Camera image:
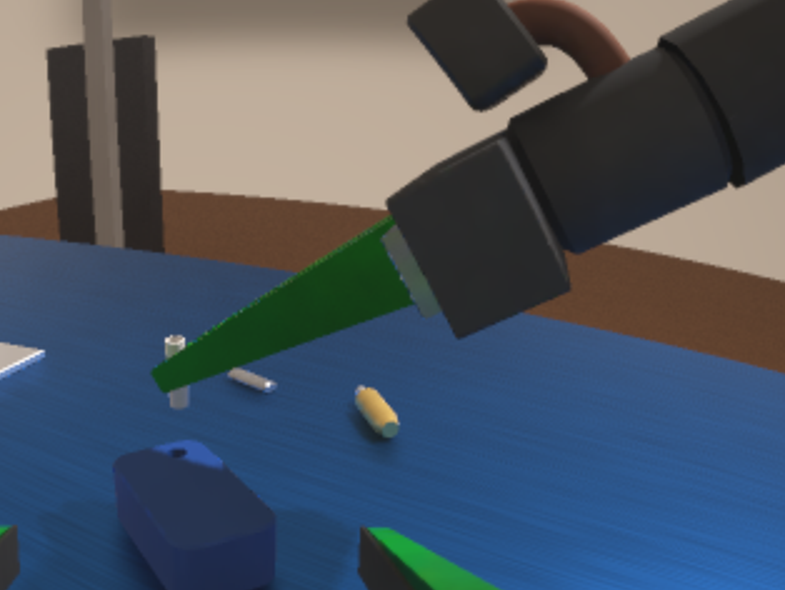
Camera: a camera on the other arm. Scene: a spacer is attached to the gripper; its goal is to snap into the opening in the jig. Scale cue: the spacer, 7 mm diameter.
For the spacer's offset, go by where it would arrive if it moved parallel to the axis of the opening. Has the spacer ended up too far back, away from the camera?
Yes
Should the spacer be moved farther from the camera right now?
No
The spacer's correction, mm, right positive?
-2 mm
